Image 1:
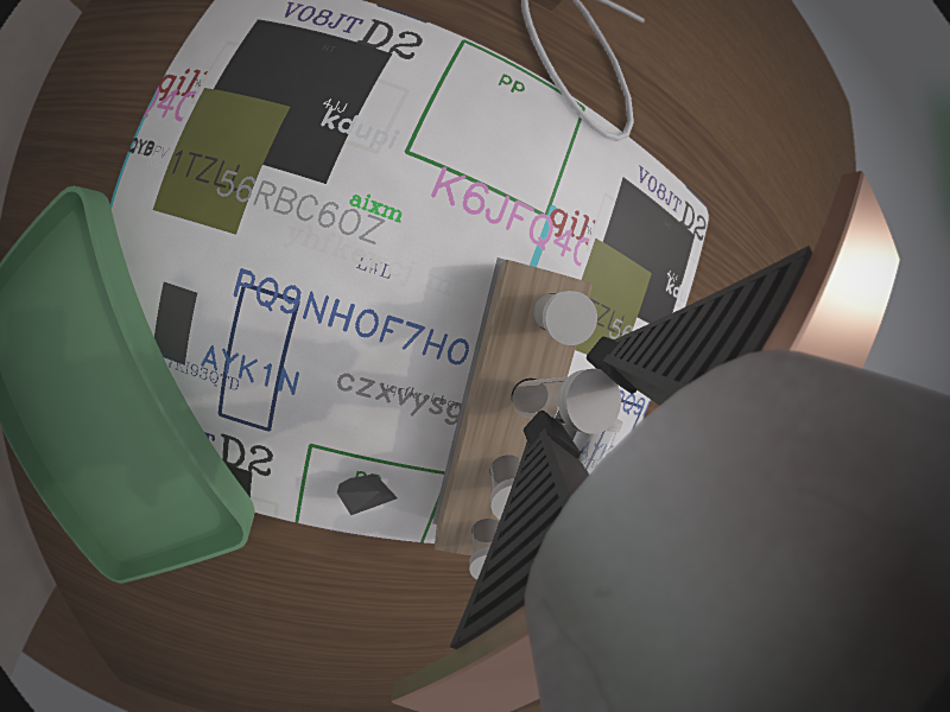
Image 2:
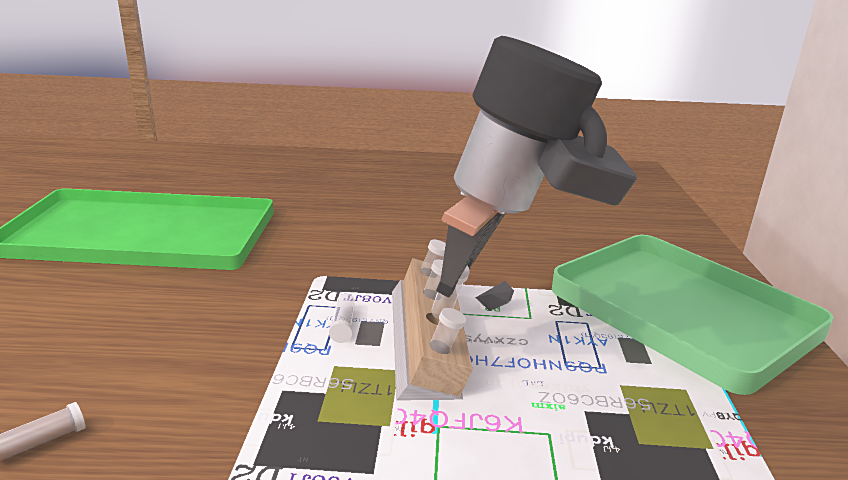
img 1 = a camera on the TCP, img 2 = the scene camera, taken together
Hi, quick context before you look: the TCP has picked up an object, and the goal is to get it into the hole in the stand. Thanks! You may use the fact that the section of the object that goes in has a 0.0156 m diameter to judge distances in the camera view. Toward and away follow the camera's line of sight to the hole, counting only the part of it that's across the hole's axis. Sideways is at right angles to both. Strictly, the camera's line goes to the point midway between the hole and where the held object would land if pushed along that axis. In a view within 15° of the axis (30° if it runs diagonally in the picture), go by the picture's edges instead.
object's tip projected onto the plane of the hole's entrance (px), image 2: [437, 319]
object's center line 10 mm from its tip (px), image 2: [443, 304]
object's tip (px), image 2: [440, 312]
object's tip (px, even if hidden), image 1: [529, 399]
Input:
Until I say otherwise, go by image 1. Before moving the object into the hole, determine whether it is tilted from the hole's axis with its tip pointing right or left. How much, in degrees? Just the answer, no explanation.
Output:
18.7° left
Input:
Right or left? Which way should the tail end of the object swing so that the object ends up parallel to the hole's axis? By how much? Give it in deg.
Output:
18.7° left
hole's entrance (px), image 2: [435, 319]
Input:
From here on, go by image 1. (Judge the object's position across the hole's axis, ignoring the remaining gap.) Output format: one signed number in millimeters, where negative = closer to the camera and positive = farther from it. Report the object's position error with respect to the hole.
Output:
-1.5
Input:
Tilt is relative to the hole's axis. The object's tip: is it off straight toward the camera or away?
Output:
Away, by 8.8°.
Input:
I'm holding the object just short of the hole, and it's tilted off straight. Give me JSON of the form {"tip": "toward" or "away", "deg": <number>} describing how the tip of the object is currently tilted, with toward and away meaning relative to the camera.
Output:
{"tip": "away", "deg": 8.8}
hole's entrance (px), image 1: [529, 396]
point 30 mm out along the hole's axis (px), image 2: [449, 287]
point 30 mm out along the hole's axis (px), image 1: [544, 421]
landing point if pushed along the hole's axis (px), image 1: [526, 394]
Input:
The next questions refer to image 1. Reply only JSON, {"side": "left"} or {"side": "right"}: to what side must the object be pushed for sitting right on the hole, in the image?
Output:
{"side": "right"}
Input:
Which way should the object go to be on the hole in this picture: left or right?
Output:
right
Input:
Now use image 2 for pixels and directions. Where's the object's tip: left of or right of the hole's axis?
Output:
right
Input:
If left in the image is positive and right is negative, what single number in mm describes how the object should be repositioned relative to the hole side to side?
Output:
+1.7 mm
